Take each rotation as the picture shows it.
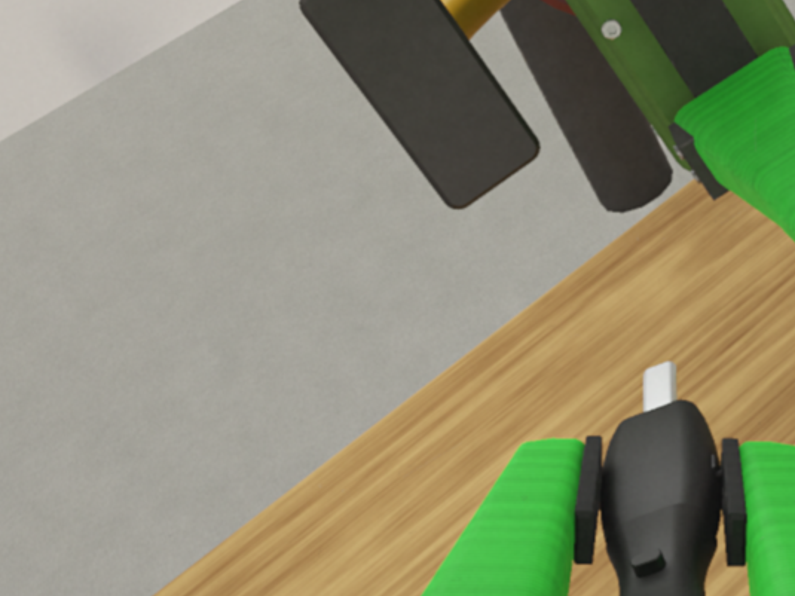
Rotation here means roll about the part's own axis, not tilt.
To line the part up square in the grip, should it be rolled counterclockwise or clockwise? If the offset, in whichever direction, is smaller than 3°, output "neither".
clockwise
